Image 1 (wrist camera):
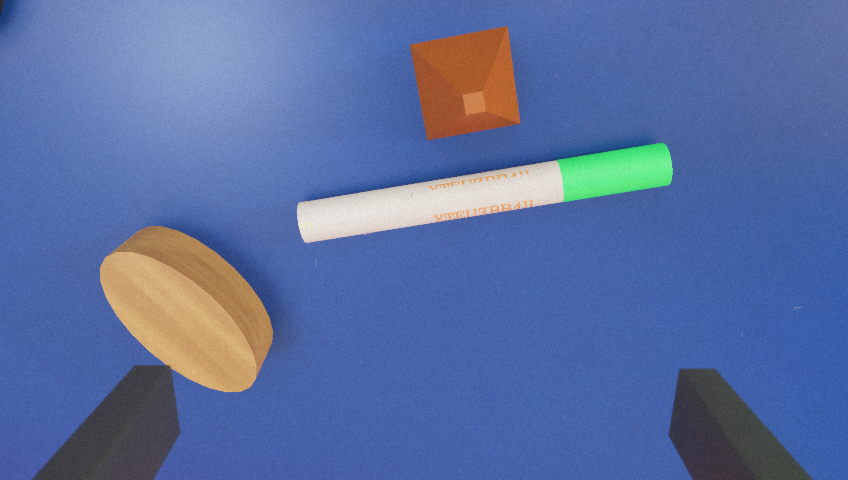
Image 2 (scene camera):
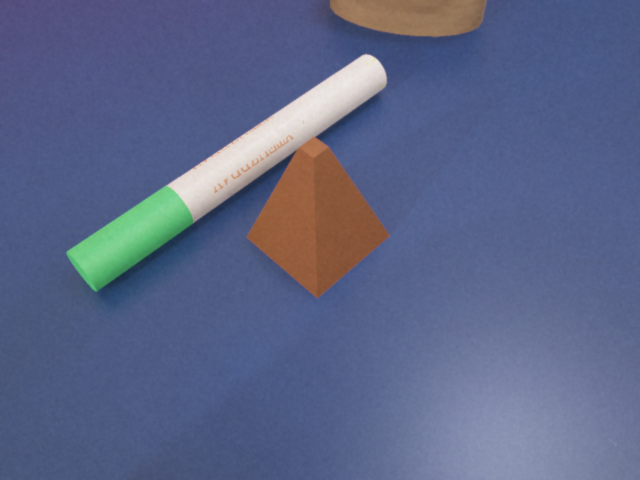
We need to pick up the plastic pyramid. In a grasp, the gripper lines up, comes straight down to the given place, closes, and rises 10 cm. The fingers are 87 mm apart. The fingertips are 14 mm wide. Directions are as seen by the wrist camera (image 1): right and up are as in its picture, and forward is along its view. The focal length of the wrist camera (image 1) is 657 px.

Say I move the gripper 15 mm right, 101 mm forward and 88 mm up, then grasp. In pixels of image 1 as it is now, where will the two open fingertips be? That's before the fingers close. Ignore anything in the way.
(338, 59) and (602, 60)

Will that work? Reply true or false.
true
